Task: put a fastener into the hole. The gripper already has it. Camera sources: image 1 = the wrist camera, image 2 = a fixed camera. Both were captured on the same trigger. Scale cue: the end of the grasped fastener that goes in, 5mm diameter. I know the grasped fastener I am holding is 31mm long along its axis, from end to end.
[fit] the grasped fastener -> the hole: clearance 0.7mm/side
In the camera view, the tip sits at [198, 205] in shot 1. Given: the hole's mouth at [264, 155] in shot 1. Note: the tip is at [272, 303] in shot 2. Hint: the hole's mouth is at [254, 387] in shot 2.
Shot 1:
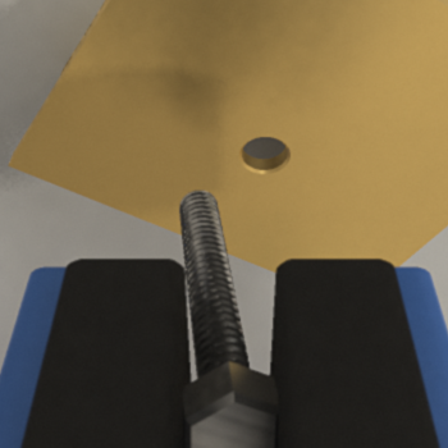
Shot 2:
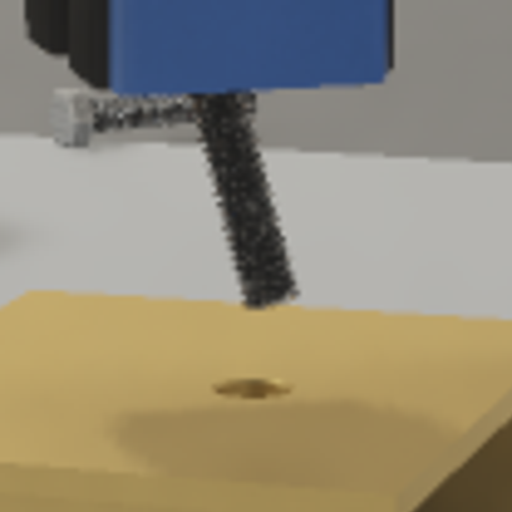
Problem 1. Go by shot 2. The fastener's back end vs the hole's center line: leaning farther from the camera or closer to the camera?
Farther
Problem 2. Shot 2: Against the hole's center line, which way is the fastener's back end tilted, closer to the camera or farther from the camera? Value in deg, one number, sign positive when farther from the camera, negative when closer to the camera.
5
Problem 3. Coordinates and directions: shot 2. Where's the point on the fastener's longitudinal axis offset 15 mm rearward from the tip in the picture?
[225, 127]
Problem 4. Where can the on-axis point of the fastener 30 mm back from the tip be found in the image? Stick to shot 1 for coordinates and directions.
[232, 429]
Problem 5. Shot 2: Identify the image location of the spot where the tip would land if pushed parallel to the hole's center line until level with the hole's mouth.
[271, 412]
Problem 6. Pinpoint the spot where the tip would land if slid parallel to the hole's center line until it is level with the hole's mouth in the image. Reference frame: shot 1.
[201, 151]
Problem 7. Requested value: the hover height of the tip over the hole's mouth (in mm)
9.3 mm
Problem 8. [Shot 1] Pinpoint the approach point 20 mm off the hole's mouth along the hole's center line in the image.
[273, 286]
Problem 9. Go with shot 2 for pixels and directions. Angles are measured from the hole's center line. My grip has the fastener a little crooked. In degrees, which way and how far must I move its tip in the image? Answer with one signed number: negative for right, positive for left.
15°
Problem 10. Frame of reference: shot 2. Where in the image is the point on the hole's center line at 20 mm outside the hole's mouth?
[256, 155]
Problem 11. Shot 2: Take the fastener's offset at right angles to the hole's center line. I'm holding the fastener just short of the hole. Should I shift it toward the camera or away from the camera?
I should shift it away from the camera.
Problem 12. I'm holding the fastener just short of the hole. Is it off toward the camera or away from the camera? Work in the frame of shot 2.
It's off toward the camera.
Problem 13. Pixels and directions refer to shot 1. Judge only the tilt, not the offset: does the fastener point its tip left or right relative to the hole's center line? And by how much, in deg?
Left, 8 degrees
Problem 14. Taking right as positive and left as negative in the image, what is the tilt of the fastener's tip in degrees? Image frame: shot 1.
-8°
